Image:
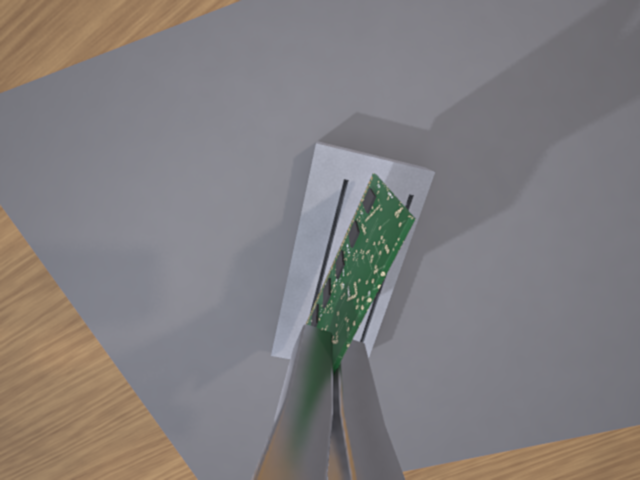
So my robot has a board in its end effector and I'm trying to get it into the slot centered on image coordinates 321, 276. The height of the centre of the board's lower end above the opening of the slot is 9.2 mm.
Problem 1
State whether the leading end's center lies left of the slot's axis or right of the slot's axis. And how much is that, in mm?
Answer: 3.9 mm right
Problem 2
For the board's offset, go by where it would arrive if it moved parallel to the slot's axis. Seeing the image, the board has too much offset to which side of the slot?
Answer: The right
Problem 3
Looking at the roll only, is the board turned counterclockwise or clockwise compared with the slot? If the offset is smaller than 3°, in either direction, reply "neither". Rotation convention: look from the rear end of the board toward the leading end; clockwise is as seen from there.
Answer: clockwise
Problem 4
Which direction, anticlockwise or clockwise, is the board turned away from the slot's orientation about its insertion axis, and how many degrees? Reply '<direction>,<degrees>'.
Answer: clockwise,8.4
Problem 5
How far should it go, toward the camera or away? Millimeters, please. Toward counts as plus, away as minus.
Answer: -6.9 mm
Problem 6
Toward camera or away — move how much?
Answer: 6.9 mm away from the camera.
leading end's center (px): (329, 273)
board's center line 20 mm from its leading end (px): (329, 298)
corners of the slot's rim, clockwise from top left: (342, 183), (347, 184), (304, 350), (300, 350)
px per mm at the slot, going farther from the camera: 1.8
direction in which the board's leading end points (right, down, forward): [0.00, -0.34, 0.94]
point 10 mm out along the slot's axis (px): (321, 287)
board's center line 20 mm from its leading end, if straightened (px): (329, 298)
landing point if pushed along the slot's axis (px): (329, 264)
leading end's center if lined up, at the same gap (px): (321, 286)
